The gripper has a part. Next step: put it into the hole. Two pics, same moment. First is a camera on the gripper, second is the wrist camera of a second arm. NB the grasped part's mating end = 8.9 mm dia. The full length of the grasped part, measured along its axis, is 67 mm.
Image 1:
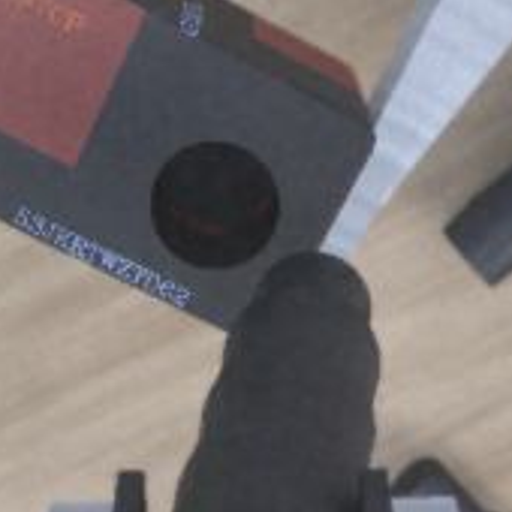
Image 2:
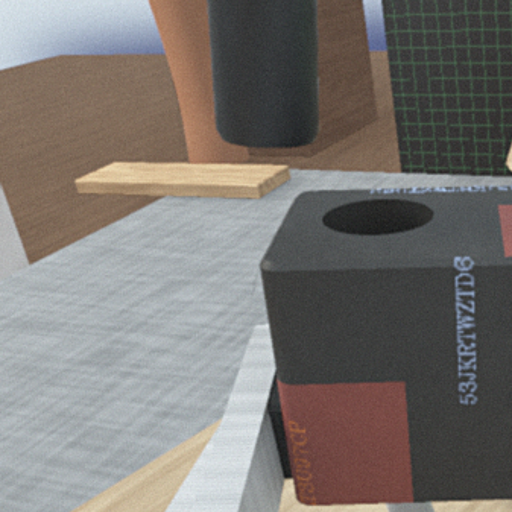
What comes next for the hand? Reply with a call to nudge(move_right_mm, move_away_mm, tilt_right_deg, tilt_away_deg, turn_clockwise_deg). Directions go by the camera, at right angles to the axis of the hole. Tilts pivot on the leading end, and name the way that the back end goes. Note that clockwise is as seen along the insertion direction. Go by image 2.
nudge(8.9, -3.2, -5, -2, 0)
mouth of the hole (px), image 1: (214, 206)
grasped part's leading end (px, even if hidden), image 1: (313, 305)
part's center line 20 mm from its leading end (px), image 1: (294, 400)
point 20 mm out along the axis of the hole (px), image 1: (210, 281)
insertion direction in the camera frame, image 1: [-0.01, -0.45, 0.89]
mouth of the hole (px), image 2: (378, 216)
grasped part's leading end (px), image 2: (268, 138)
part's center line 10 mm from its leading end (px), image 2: (263, 16)
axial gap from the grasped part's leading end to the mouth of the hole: 6.8 mm
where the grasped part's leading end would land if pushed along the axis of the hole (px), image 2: (278, 212)
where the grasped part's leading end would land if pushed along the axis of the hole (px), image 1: (310, 279)

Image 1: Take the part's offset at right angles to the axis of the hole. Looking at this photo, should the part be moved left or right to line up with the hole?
It should be moved left.

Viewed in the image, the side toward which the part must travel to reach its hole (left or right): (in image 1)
Left
